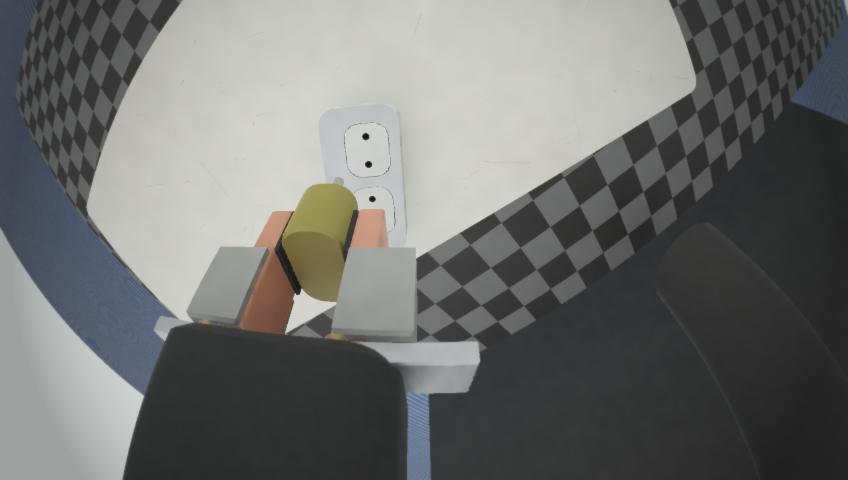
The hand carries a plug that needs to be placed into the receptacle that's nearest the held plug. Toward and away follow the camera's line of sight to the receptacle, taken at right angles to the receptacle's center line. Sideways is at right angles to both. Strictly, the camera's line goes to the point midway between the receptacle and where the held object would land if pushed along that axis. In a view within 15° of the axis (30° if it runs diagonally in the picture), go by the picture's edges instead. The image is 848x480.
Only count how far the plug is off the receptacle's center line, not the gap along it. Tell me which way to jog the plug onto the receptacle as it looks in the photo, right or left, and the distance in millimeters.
Left, 3 millimeters
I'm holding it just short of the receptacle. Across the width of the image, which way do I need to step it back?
To the left.
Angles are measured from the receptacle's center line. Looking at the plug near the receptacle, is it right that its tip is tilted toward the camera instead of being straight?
Yes
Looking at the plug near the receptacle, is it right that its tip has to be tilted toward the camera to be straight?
No
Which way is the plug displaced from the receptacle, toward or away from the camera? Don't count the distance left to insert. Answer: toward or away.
away
